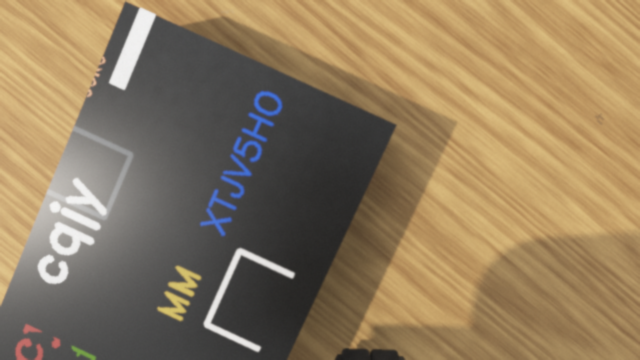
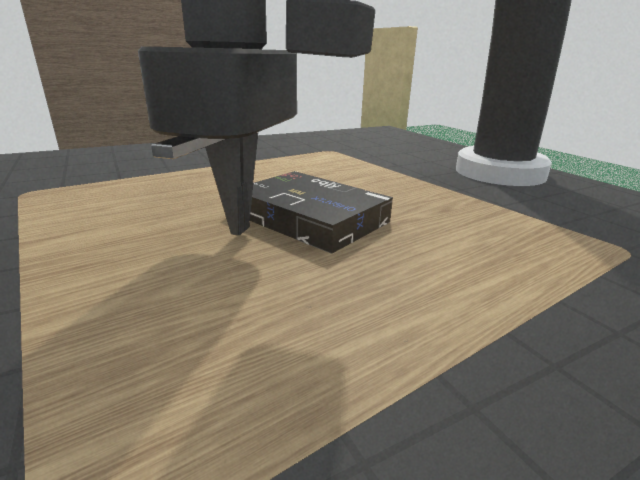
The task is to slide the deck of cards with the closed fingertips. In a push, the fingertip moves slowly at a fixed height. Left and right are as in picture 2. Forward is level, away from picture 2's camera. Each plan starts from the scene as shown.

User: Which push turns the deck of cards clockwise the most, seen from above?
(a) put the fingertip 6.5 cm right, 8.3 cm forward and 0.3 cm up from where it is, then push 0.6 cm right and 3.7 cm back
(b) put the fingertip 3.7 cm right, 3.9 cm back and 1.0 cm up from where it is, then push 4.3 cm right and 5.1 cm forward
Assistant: (a)

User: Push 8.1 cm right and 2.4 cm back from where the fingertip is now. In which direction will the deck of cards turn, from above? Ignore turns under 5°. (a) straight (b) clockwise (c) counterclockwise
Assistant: c

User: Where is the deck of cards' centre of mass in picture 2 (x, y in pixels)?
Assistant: (310, 205)
